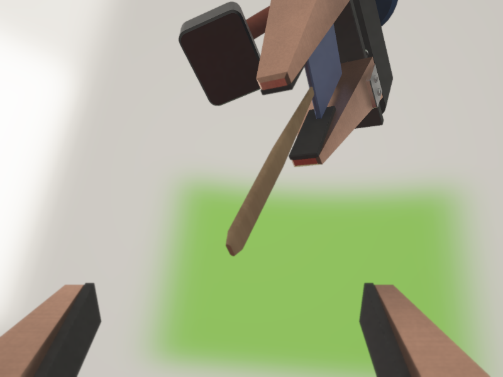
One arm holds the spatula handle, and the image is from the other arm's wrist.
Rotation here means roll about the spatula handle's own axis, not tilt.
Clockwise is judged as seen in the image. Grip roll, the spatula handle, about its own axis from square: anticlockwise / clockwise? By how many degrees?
Clockwise, 6.9 degrees
